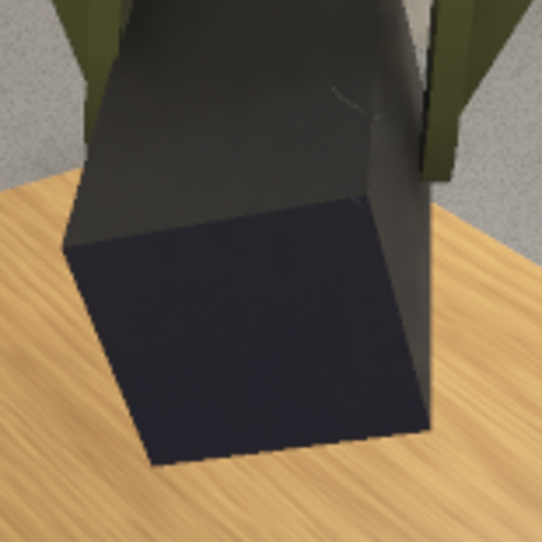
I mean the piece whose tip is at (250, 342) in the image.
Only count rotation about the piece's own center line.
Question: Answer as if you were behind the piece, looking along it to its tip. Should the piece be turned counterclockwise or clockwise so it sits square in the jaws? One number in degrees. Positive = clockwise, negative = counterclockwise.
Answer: -17
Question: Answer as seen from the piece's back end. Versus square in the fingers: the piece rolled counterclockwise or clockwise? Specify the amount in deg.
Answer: 17° clockwise
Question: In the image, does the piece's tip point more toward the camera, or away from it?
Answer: toward
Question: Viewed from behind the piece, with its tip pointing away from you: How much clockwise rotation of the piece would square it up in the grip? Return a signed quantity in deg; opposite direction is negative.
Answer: -17
